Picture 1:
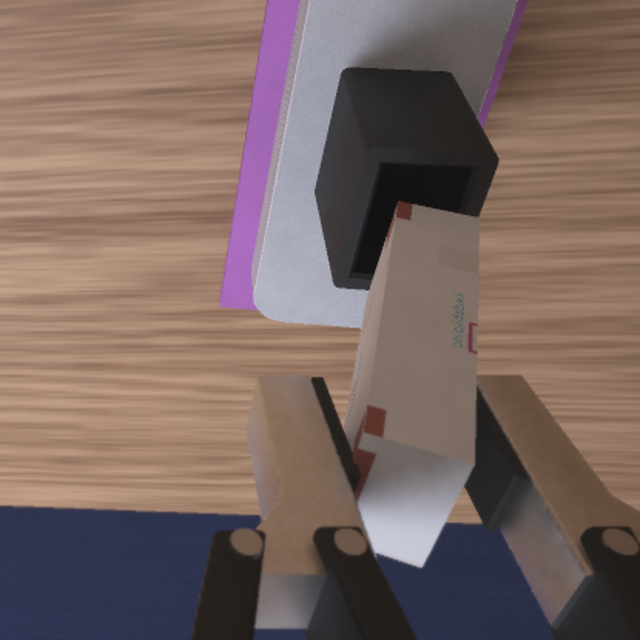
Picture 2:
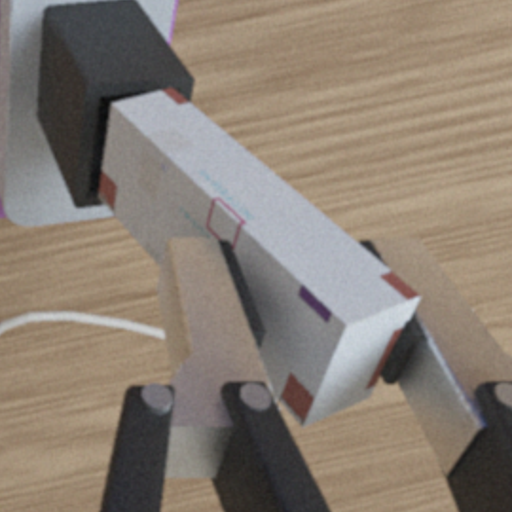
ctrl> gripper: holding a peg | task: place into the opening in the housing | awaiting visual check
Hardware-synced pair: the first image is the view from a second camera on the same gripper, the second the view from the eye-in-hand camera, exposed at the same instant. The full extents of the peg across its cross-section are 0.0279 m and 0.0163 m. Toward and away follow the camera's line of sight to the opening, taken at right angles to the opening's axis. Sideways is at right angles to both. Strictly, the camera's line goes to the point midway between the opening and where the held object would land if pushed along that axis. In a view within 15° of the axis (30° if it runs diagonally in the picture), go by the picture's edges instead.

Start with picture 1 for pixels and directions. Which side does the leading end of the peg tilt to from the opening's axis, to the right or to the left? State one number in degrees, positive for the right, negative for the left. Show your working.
Leading end at (419, 261)
50 mm back along its center line: (402, 418)
If it were straight, that would be at (477, 430)
The difference has a component of 67.0 px to the left
At about 6.03 px/mm, that's 67.0 / 6.03 = 11.1 mm
Its tail end leans asin(11.1 / 50) = 13° that way, so its leading end points to the right
Answer: 13
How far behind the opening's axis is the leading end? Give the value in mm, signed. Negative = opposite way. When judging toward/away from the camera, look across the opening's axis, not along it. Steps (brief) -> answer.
Picture 1: leading end at (419, 261), opening at (410, 225)
Picture 2: leading end at (134, 144), opening at (131, 145)
Let g be the gap along the axis, d the offset away from picture 1's camera, and s the offset to the right in picture 1
s ≈ -0.6 mm
In picture 1 it looks 8.1 mm out along the axis: 0.6 g + 0.8 d = 8.1
In picture 2 it looks 0.1 mm out along the axis: 0.68 g - 0.73 d - 0.01 s = 0.1
Solving: g = 6.1 mm, d = 5.6 mm
Answer: 5.6
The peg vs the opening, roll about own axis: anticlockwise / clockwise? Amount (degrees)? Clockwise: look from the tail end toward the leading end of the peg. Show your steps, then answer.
Across its leading end, its midline runs from (381, 252) to (458, 269)
Matched to the opening, that would run from (381, 252) to (459, 269)
So it's rolled about 1° clockwise
Answer: clockwise, 1°
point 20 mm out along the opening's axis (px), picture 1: (429, 280)
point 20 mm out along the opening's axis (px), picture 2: (160, 198)
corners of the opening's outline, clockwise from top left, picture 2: (101, 99), (176, 91), (158, 187), (90, 195)
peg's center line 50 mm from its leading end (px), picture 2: (280, 287)
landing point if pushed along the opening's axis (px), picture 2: (125, 129)
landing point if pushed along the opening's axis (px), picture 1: (414, 245)
